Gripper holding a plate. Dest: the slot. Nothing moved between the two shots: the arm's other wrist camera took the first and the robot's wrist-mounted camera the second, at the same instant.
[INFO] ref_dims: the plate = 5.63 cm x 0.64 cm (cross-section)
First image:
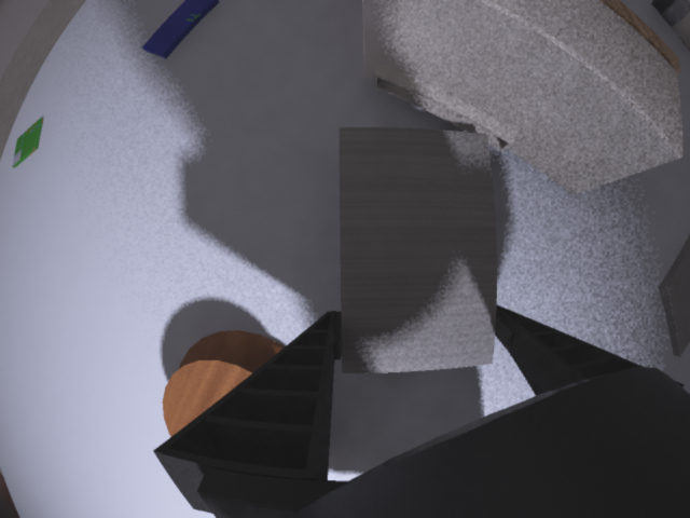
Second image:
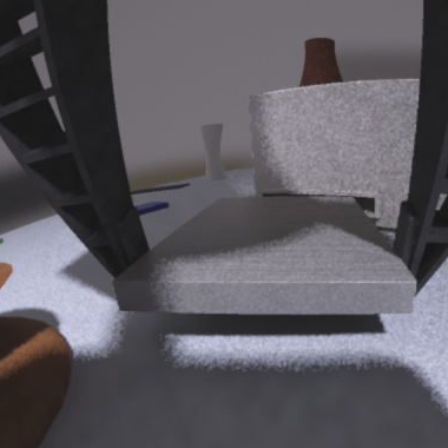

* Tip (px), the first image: [415, 131]
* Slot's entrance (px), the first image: [442, 111]
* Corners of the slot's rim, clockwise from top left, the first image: [377, 77], [508, 143], [501, 149], [377, 86]
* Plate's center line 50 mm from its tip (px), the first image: [421, 266]
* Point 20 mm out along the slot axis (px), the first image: [423, 151]
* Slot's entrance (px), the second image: [314, 202]
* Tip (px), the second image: [285, 203]
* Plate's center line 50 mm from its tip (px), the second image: [274, 237]
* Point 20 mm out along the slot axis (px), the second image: [291, 210]
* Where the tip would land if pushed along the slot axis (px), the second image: [302, 198]
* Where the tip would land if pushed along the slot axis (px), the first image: [429, 102]
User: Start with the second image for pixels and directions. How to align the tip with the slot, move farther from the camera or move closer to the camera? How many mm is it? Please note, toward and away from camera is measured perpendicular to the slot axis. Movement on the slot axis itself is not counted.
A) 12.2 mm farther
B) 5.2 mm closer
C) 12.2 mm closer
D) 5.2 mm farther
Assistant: B
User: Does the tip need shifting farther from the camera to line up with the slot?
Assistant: No
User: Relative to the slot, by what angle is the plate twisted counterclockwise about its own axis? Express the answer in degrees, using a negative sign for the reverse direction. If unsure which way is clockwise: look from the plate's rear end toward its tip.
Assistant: -3
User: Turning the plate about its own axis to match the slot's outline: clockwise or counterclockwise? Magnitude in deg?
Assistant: Counterclockwise, 3°
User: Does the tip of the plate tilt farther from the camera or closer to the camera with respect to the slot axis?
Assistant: Farther
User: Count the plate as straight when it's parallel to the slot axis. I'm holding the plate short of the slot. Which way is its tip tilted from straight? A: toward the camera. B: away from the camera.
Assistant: B
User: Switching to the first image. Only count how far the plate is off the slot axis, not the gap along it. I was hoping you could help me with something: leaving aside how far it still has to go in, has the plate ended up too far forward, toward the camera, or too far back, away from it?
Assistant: forward
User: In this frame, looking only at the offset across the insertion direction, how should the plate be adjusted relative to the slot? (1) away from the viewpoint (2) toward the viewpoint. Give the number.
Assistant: 1
